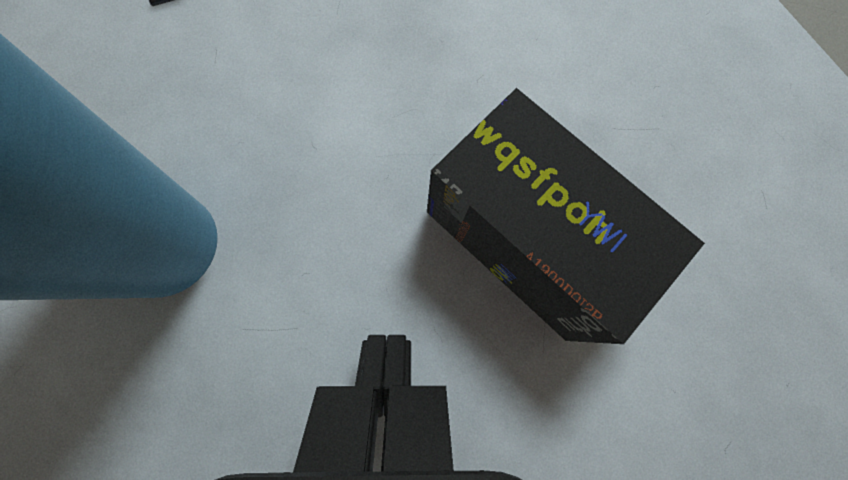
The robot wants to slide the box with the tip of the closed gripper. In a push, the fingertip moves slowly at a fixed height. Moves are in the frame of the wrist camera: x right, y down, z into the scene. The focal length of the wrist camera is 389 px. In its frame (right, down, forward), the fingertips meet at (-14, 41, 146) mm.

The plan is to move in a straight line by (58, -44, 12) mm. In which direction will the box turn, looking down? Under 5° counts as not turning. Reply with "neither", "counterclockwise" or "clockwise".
neither

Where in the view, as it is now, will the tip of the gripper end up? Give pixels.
(534, 232)

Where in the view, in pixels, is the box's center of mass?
(543, 225)

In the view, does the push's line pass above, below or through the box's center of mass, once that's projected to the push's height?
Through it
